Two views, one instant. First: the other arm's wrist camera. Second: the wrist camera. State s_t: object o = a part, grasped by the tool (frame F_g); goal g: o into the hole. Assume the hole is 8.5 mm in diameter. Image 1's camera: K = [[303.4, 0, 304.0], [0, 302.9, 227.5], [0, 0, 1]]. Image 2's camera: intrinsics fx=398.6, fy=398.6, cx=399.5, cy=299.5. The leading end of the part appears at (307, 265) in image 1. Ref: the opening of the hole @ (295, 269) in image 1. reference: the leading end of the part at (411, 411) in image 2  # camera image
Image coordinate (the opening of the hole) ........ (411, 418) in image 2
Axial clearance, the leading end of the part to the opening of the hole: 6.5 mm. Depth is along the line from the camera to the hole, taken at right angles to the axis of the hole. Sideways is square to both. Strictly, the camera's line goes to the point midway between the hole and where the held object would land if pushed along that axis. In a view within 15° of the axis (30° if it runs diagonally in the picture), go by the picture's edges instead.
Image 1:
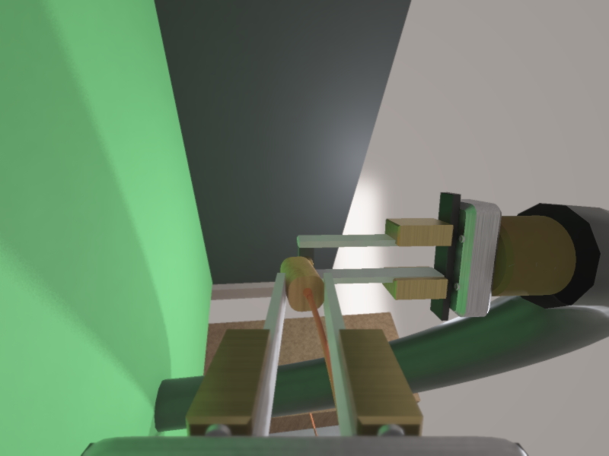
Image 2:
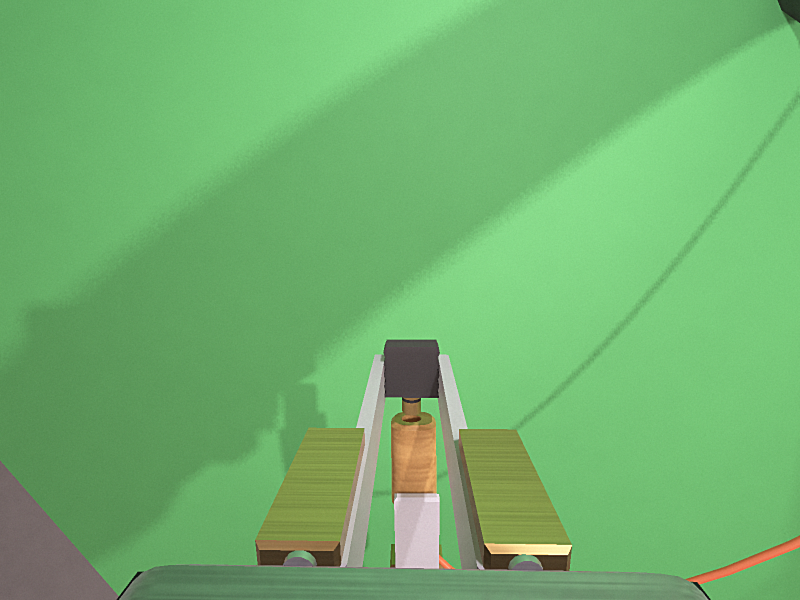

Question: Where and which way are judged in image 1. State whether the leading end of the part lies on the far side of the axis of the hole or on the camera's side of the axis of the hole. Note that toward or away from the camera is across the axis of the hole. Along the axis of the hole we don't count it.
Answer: Far side
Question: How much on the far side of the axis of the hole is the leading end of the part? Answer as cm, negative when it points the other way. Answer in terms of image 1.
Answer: +0.44
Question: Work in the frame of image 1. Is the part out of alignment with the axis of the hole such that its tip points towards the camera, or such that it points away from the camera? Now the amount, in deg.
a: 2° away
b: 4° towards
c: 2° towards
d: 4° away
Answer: b
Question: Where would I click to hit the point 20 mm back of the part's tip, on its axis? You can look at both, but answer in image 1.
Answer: (305, 256)
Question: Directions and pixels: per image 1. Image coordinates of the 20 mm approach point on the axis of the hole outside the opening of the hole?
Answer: (291, 259)
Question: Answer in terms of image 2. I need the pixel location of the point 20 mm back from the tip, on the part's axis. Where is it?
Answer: (411, 366)
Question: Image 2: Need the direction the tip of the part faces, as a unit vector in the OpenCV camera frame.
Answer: [0.01, 0.98, 0.21]
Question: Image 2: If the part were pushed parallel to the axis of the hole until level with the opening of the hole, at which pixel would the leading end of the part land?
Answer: (411, 426)
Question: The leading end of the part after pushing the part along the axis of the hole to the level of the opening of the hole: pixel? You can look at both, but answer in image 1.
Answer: (309, 268)
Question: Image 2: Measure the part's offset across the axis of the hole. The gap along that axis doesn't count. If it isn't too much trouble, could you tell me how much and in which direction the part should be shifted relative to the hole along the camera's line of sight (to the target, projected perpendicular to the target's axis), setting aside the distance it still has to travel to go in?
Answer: 8.9 mm away from the camera
